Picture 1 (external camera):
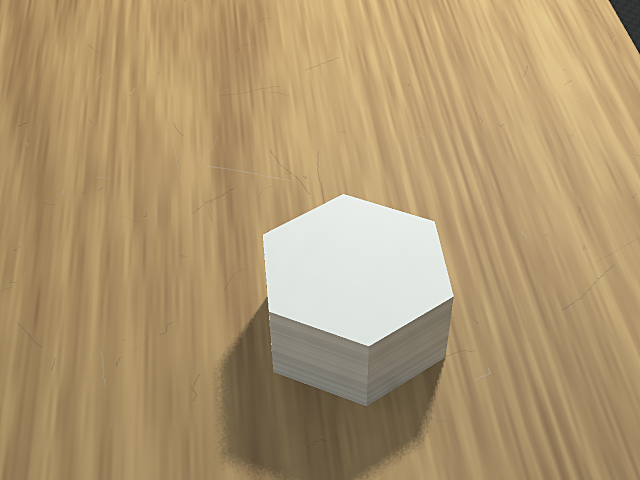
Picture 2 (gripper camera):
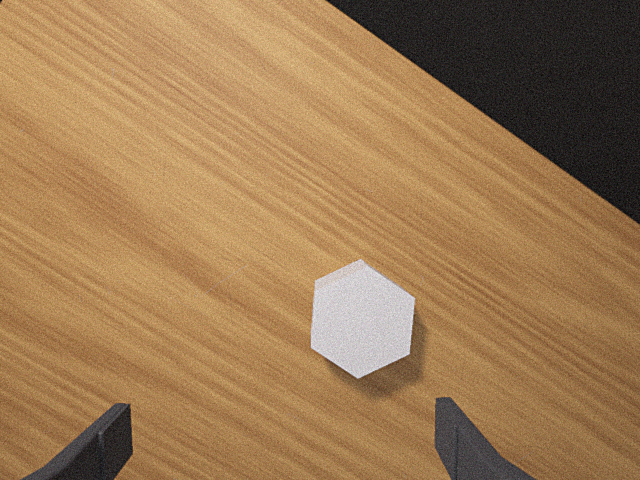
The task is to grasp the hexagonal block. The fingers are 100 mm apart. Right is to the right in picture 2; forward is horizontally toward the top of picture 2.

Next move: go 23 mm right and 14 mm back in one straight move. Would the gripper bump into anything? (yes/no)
no
